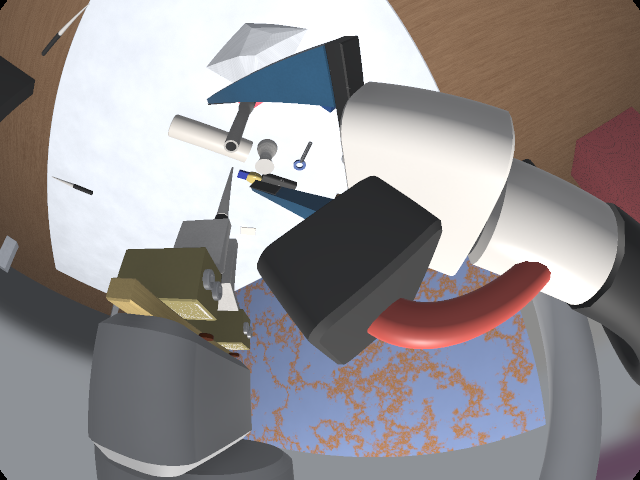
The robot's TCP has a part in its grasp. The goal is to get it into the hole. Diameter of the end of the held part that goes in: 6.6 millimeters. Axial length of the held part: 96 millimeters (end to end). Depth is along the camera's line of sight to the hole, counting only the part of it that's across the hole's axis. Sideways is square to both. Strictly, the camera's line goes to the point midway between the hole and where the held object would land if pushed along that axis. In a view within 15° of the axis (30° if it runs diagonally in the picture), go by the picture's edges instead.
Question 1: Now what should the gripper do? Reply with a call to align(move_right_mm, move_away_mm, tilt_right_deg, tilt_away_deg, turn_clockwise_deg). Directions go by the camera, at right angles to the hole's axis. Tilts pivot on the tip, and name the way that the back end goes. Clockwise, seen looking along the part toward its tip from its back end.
align(-5.5, -12.1, -1, 10, 0)

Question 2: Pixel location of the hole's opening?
(231, 146)

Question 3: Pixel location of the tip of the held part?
(232, 167)

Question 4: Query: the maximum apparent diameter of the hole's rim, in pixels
11

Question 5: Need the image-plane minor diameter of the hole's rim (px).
9

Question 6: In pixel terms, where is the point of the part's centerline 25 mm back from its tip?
(228, 187)

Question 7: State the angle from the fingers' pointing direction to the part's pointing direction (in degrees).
10

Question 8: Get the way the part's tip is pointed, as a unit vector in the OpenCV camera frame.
[-0.17, -0.71, 0.68]

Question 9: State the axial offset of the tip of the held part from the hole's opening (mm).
7

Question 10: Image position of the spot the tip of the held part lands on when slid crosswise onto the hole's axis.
(229, 152)

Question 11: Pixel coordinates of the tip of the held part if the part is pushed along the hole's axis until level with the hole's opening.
(234, 161)
